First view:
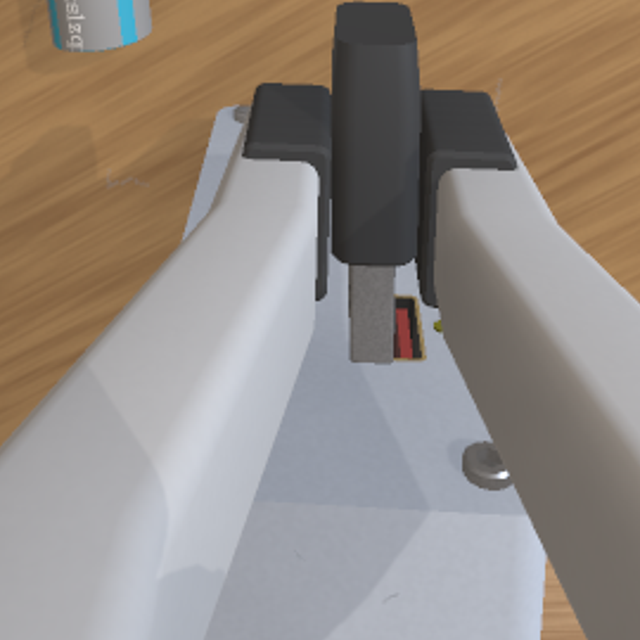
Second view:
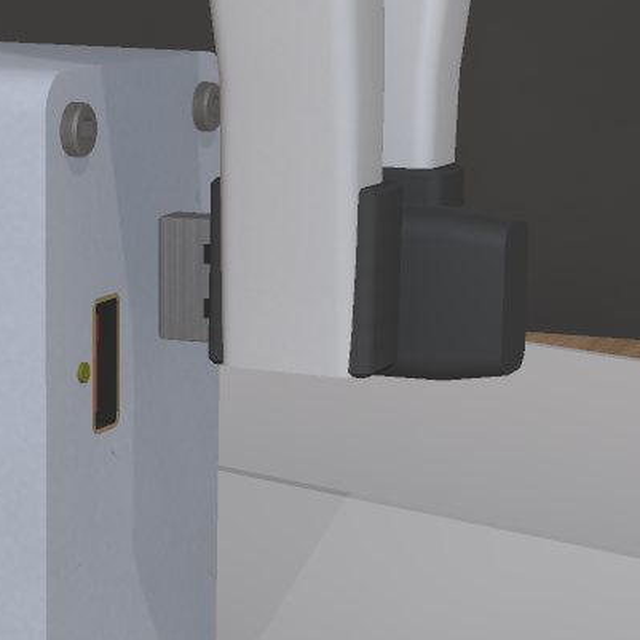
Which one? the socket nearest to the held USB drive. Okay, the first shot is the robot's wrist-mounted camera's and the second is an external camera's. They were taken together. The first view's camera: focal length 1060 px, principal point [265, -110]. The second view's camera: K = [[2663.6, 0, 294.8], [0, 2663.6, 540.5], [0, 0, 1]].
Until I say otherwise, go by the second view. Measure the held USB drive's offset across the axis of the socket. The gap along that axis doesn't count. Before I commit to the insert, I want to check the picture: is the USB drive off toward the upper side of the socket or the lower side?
It's off toward the upper side in the picture.
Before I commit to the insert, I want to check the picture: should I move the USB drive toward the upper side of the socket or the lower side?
Move it toward the lower side in the picture.
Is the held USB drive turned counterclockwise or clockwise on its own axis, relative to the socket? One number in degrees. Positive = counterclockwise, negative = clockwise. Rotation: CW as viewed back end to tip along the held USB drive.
0
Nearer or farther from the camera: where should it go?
nearer
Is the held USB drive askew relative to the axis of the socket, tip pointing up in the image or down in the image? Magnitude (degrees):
Down, 1°
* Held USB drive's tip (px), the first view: [369, 330]
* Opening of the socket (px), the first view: [396, 326]
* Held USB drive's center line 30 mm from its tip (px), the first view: [374, 70]
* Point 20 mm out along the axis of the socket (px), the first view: [402, 167]
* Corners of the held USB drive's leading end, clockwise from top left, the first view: [348, 298], [387, 299], [393, 365], [350, 363]
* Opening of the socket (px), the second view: [106, 363]
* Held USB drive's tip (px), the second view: [167, 275]
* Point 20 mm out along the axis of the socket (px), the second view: [295, 381]
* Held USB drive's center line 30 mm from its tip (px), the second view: [461, 294]
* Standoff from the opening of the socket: 4.8 mm
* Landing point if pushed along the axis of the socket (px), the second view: [122, 271]
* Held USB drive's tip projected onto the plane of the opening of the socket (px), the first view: [368, 370]
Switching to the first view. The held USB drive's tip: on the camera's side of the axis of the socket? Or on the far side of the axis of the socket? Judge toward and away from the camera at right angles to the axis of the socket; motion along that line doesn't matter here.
Camera's side
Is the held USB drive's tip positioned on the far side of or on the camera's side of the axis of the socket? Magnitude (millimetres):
Camera's side, 8.8 mm
